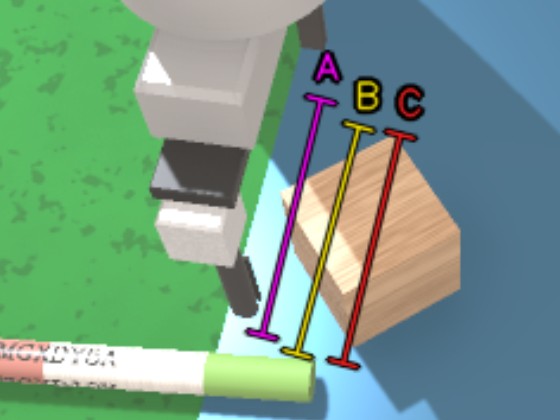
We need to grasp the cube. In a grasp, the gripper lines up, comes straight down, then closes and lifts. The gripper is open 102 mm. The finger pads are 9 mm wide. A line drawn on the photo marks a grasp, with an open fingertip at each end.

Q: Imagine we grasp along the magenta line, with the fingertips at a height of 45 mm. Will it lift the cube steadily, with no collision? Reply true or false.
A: false
